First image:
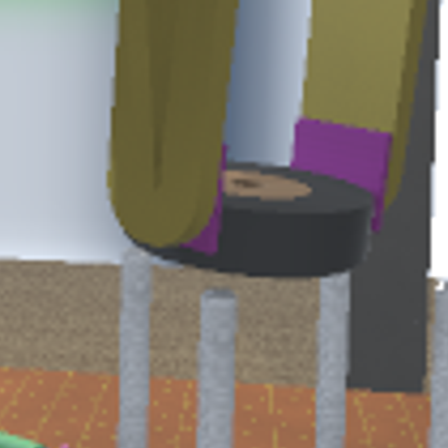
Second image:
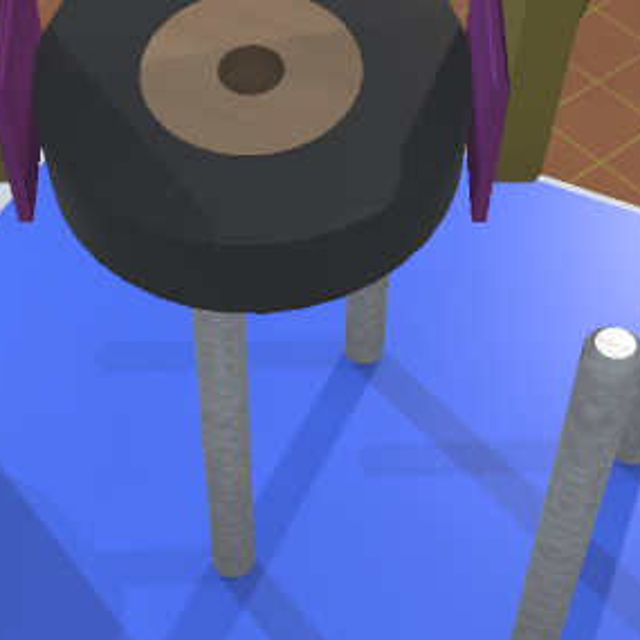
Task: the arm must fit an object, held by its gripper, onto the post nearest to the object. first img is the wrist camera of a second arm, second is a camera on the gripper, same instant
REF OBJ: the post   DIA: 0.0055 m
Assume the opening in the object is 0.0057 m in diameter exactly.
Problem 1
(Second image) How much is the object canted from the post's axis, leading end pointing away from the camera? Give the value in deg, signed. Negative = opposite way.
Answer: +6.6

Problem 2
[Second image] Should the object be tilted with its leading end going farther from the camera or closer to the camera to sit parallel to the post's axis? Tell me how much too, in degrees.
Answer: closer, 6.6°

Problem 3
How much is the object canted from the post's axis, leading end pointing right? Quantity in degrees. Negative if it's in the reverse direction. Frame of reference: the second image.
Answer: +1.7

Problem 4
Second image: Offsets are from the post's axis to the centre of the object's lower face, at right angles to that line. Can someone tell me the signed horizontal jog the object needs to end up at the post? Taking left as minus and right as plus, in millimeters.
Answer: -4.3 mm

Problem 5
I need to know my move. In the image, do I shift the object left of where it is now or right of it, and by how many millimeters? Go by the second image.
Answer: Left of it, 4.3 mm

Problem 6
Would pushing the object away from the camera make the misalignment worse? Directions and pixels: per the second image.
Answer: No

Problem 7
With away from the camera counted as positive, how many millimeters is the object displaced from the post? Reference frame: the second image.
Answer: -1.0 mm
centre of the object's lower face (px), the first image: (242, 245)
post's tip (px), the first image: (218, 289)
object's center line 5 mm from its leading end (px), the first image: (245, 214)
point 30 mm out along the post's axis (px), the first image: (223, 94)
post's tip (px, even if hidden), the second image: (211, 199)
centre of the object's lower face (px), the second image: (256, 151)
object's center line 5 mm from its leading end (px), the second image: (253, 111)
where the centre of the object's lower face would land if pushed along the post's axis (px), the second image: (257, 205)
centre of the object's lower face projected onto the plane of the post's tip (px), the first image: (241, 287)
